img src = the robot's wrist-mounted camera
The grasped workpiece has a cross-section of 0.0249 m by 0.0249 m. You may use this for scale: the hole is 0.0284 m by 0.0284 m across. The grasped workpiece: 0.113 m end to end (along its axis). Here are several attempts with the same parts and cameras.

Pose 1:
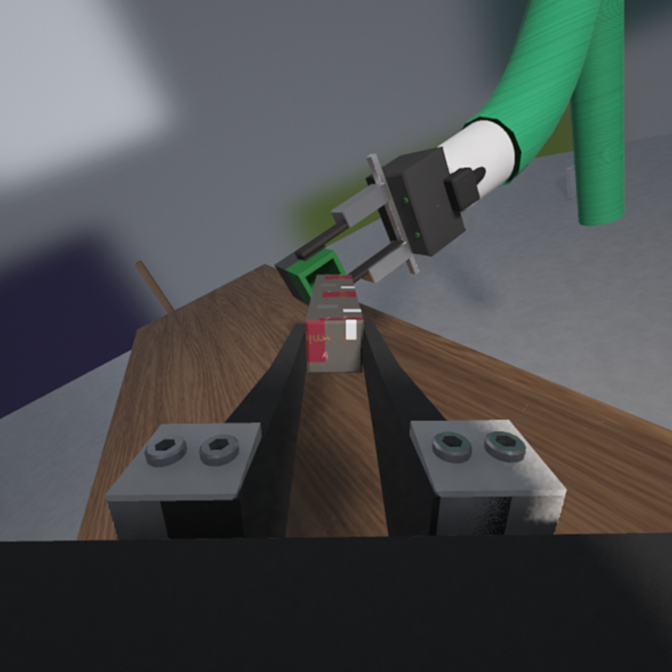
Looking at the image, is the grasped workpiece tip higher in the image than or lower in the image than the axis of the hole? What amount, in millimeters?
Lower, 4.3 mm
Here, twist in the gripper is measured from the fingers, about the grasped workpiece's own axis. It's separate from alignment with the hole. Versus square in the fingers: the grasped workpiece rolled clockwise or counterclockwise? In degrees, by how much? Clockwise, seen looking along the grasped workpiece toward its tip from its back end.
0 degrees
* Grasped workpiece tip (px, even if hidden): (334, 291)
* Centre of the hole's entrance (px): (327, 282)
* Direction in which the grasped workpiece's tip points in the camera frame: [-0.01, -0.34, 0.94]

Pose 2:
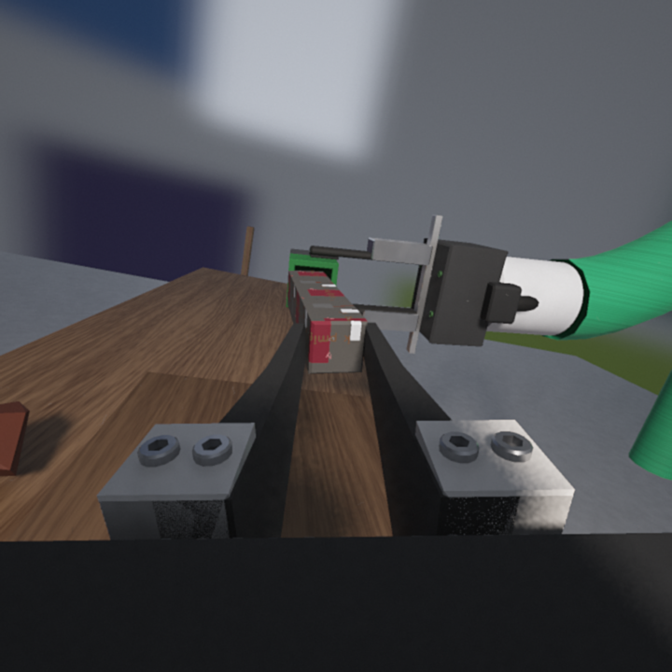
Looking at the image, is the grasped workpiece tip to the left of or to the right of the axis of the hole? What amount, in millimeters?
Left, 5.8 mm
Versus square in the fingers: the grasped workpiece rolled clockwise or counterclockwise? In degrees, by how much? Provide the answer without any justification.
Clockwise, 5 degrees
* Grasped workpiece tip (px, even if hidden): (304, 287)
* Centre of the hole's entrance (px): (312, 285)
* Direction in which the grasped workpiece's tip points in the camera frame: [-0.21, -0.36, 0.91]
